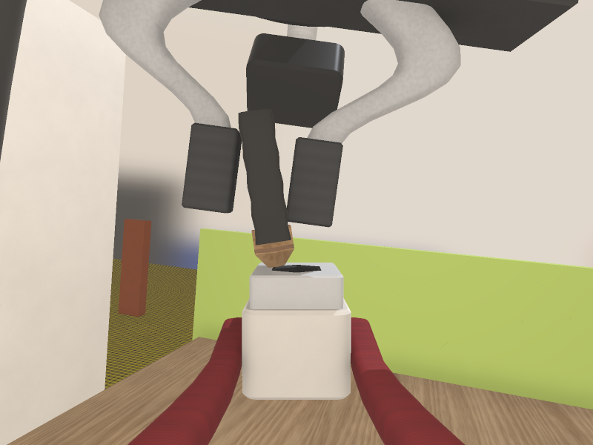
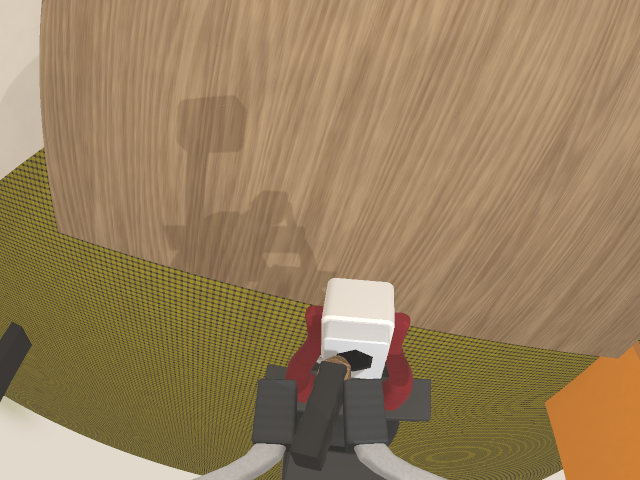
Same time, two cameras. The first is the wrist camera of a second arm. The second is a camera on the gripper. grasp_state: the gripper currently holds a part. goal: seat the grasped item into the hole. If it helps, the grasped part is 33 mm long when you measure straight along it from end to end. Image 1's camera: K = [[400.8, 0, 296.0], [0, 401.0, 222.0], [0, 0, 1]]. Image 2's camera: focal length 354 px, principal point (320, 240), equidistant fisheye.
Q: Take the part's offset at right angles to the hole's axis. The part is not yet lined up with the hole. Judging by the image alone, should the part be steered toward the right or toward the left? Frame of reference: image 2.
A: Toward the right
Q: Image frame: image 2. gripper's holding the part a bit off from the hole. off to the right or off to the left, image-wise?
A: to the left
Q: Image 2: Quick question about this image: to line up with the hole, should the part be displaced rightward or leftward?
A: It should be displaced rightward.
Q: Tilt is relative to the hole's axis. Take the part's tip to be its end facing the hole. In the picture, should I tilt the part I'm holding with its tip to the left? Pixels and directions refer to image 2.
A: Yes
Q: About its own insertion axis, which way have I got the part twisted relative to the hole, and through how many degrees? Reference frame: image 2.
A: Counterclockwise, through 5.2 degrees.
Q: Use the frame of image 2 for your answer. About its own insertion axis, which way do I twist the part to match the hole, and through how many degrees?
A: Clockwise, through 5.2 degrees.
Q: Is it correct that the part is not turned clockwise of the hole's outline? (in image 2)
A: Yes
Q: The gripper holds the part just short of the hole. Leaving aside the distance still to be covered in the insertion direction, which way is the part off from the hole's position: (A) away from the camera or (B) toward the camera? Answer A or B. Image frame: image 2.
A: B
